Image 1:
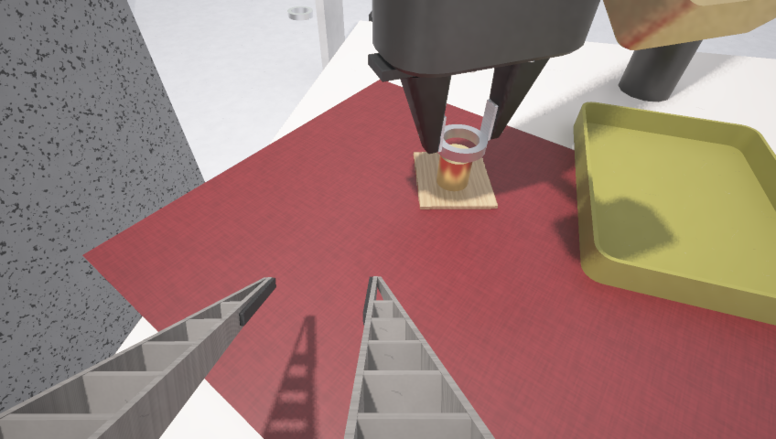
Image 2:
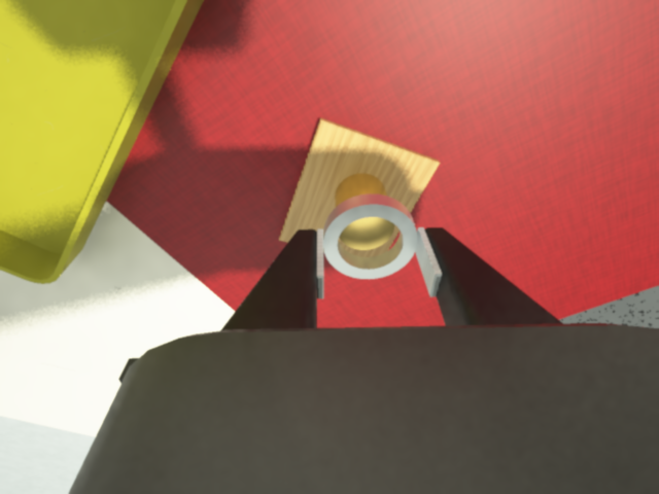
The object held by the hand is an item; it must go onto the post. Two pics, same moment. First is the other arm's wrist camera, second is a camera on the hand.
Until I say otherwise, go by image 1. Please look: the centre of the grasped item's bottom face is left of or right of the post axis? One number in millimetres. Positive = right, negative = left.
0.9

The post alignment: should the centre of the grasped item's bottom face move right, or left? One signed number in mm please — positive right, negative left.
-0.9

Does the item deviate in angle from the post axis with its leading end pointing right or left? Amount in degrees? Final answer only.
1 degree left

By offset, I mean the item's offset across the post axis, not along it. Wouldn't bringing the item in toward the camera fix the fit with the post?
No

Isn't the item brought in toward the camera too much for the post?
Yes

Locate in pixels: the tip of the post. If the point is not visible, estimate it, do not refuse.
(456, 153)

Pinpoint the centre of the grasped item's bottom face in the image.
(459, 147)

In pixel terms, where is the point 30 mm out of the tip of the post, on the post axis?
(464, 113)

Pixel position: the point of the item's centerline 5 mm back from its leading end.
(460, 141)

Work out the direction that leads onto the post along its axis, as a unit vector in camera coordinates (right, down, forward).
[-0.02, 0.69, 0.72]

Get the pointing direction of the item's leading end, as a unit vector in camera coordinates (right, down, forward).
[-0.04, 0.70, 0.71]

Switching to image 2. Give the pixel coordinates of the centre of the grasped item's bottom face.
(368, 232)

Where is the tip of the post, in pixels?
(365, 227)

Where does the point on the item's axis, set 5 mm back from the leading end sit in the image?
(369, 241)

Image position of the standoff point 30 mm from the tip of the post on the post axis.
(375, 280)

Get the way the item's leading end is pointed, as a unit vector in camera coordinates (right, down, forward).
[0.00, -0.62, 0.79]

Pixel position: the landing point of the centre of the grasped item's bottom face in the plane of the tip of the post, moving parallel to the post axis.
(366, 222)

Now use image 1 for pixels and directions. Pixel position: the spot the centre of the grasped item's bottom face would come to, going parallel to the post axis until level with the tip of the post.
(458, 155)

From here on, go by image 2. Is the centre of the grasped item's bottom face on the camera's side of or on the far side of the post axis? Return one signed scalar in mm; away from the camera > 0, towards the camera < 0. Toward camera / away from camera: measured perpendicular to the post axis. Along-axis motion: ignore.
-1.9

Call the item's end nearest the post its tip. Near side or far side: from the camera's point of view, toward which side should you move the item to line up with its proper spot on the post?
Far side
